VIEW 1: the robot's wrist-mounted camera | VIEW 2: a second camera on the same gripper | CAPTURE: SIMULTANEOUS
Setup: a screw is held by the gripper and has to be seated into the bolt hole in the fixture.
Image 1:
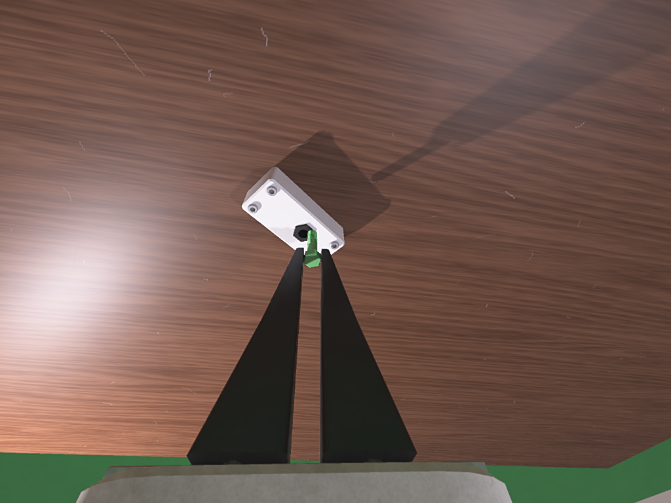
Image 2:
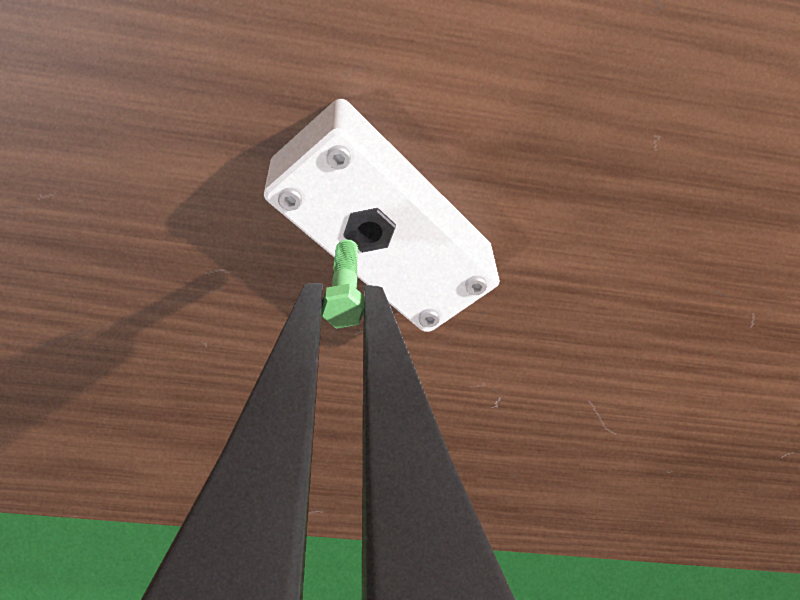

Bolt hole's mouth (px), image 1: (303, 233)
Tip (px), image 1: (312, 233)
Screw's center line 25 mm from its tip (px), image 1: (312, 259)
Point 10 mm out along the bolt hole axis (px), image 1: (302, 243)
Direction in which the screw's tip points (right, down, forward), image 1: [-0.05, -0.63, 0.77]
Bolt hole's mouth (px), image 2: (369, 232)
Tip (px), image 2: (346, 248)
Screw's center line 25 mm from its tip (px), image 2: (342, 309)
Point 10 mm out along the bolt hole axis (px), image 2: (369, 255)
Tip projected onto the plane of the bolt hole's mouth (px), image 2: (347, 241)
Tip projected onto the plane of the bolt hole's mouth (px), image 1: (312, 230)
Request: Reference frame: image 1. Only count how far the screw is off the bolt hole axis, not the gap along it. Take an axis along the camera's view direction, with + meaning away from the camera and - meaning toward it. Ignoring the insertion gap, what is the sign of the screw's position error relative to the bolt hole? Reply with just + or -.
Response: -
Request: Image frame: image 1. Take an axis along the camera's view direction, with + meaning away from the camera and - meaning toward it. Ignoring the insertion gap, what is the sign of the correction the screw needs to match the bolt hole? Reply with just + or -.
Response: +
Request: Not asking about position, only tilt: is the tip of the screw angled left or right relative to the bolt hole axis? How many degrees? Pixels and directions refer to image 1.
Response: Left, 1°
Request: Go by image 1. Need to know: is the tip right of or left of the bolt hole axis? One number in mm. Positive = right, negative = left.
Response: +5.6
